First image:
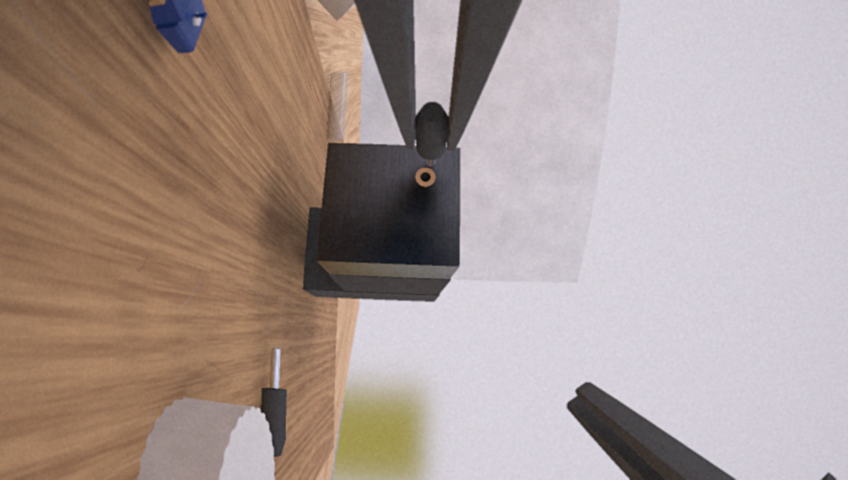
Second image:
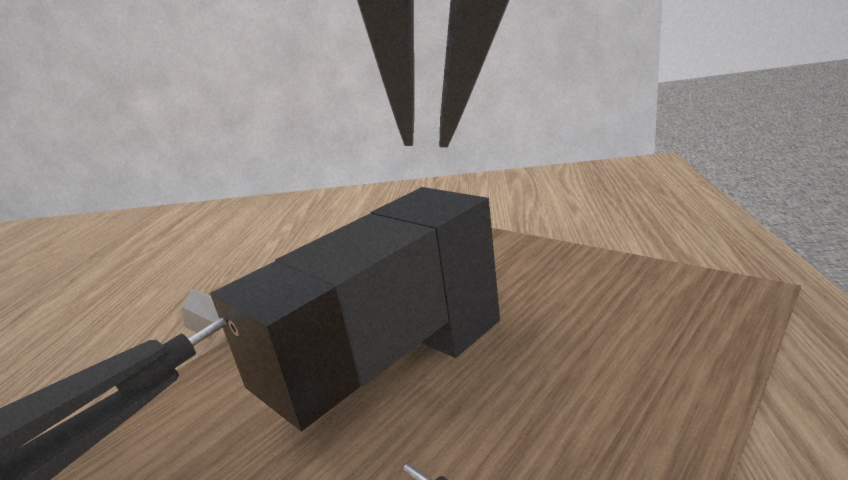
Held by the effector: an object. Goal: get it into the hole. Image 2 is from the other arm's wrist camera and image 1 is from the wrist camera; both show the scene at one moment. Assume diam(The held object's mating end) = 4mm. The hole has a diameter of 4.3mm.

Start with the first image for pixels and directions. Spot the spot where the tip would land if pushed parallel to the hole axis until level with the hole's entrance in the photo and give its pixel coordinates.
x=430, y=162
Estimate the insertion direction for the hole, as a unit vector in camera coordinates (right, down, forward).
[-0.05, 0.22, 0.97]
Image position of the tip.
x=430, y=162
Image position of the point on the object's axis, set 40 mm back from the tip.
x=432, y=121
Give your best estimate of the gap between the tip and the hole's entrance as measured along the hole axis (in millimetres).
0 mm
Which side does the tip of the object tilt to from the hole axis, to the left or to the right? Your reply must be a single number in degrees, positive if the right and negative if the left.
+3
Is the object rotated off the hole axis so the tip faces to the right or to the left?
Right
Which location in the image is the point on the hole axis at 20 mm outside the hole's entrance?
x=428, y=157
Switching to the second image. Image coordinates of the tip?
x=225, y=320
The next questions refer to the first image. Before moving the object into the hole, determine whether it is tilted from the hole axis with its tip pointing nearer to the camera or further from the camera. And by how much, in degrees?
Further, 4°
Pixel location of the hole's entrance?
x=425, y=177
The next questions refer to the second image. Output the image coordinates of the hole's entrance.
x=233, y=328
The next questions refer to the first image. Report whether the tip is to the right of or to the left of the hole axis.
Right
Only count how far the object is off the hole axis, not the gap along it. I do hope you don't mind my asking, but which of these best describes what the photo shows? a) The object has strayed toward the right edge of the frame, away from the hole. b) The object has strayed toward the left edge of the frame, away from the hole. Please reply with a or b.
a
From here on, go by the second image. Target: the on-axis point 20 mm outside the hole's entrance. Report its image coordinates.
x=189, y=352
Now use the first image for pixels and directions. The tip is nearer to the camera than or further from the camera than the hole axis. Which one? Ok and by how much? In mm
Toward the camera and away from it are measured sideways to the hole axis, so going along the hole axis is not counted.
Further, 7 mm
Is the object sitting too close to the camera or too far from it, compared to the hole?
Too far
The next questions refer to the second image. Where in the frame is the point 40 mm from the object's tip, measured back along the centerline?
x=137, y=376
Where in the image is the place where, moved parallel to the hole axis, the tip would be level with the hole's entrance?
x=225, y=320
